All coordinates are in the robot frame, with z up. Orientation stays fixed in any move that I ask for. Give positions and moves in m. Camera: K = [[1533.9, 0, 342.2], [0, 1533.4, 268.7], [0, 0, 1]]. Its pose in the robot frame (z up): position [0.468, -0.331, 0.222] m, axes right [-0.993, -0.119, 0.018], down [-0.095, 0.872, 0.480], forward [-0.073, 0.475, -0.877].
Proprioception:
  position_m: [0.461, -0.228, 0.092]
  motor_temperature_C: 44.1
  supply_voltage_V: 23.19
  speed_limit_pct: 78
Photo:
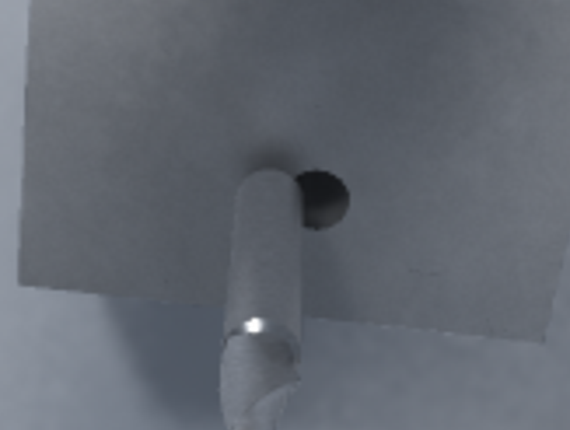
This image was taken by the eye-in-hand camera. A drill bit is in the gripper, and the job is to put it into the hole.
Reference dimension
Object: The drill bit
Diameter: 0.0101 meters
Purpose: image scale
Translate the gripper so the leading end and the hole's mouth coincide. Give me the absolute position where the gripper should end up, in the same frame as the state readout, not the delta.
[0.454, -0.226, 0.088]
